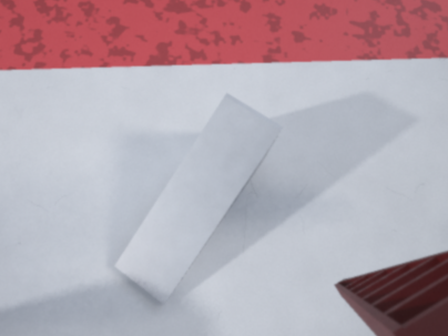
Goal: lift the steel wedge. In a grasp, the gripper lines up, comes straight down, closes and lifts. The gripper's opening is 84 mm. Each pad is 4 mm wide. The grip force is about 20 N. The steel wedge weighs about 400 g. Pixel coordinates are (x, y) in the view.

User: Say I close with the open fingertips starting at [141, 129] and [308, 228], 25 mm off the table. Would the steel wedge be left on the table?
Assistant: No.
